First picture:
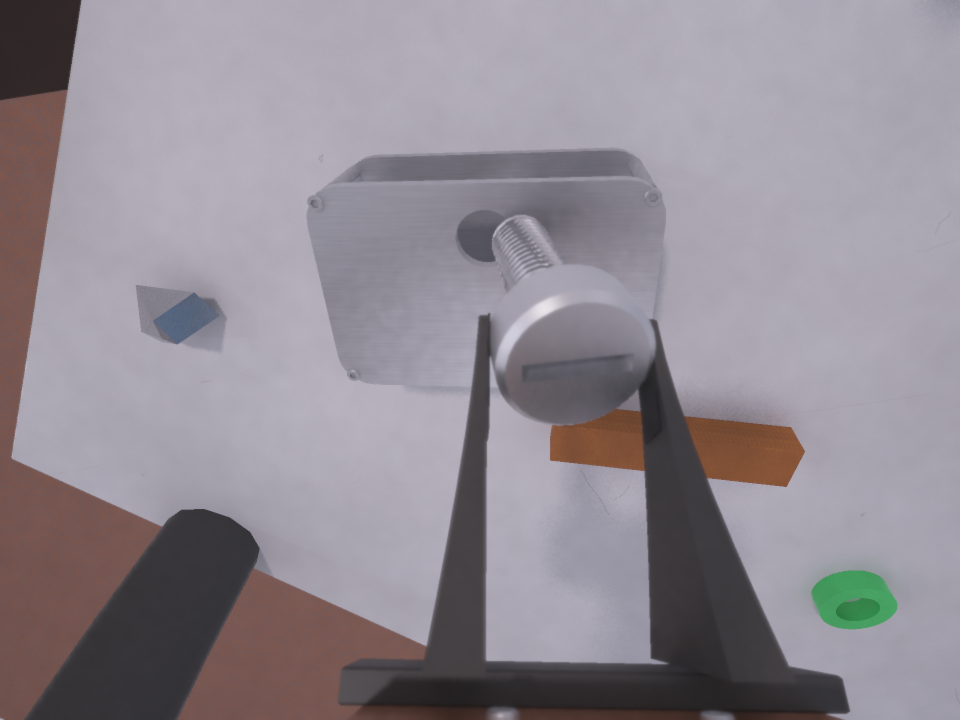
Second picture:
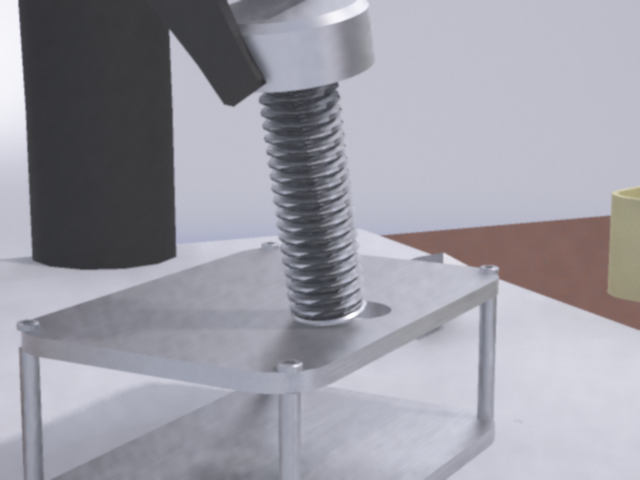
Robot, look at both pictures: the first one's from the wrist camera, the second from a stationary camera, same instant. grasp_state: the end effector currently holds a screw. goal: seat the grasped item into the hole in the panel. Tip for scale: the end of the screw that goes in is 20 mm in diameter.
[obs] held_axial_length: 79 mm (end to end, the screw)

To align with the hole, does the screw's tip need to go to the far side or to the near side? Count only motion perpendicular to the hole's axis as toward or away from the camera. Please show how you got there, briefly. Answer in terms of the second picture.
The second picture: tip at (328, 311), hole at (350, 309)
The first picture: tip at (518, 241), hole at (485, 239)
Let g be the gap along the axis, d the offset away from the second picture's camera, and s the offset to the right in the second picture
s ≈ -5.6 mm
In the second picture it looks -0.5 mm out along the axis: 0.97 g + 0.24 d = -0.5
In the first picture it looks 11.5 mm across the axis (right is positive): -0.69 d - 0.72 s = 11.5
Solving: g = 2.2 mm, d = -10.8 mm
Answer: Far side
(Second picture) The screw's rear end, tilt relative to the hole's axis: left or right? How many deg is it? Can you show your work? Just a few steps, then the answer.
Tip at (328, 311)
50 mm back along its center line: (302, 122)
If it were straight, that would be at (329, 113)
The difference has a component of 25.6 px left
At about 4.11 px/mm, that's 25.6 / 4.11 = 6.2 mm
Its rear end leans asin(6.2 / 50) = 7° that way, so its tip points right
Answer: Left, 7 degrees
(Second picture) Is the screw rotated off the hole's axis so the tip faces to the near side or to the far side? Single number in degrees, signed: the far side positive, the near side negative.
11
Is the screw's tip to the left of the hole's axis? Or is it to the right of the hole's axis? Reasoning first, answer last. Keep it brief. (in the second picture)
Tip at (328, 311), hole at (350, 309)
Gap along the axis ≈ 2.2 mm
Pushed straight in, it lands at (328, 319)
Its miss has a component of 21.8 px left
Scale that way ≈ 3.89 px/mm
Offset = 21.8 / 3.89 = 5.6 mm
Answer: Left
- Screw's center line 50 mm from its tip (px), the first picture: (550, 308)
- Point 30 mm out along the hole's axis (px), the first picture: (475, 273)
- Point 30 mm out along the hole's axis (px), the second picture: (351, 195)
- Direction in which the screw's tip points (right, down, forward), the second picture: [0.13, 0.92, 0.36]
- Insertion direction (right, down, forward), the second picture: [0.00, 0.98, 0.19]
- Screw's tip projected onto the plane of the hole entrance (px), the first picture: (519, 238)
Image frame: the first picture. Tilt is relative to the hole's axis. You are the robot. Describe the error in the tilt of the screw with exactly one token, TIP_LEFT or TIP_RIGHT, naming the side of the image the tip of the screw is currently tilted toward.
TIP_LEFT
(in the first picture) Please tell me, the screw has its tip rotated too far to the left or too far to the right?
Too far to the left.
